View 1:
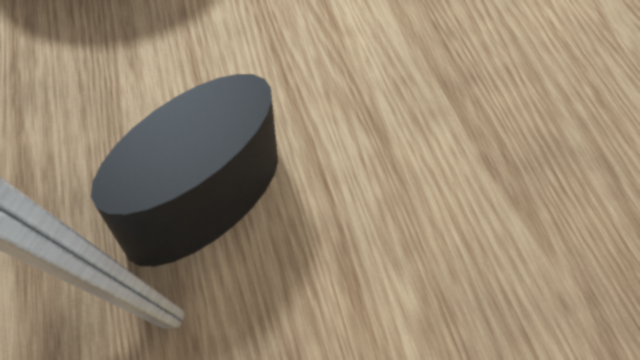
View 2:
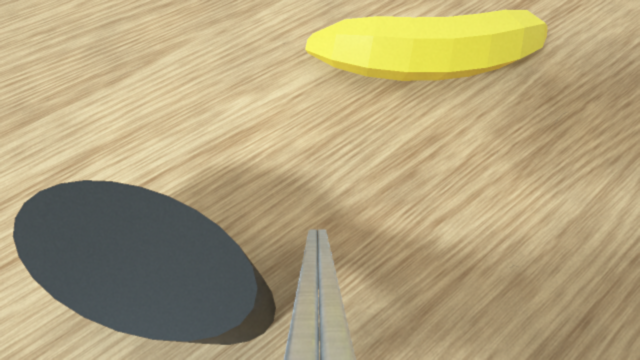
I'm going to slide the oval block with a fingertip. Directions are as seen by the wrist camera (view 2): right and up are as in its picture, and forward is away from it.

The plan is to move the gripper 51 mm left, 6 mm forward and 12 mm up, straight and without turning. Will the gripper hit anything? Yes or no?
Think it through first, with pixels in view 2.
Path of the gripper's tip: (317, 237) to (192, 205)
Height above the table: 4 mm to 4 mm
After 10 mm, a finger hits the oval block at (258, 289).
Answer: Yes
